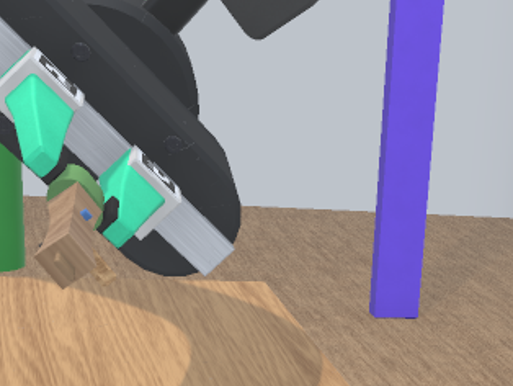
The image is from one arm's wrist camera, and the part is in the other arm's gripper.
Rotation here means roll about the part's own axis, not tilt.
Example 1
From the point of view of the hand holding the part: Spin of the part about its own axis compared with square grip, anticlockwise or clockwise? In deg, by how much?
anticlockwise, 8°
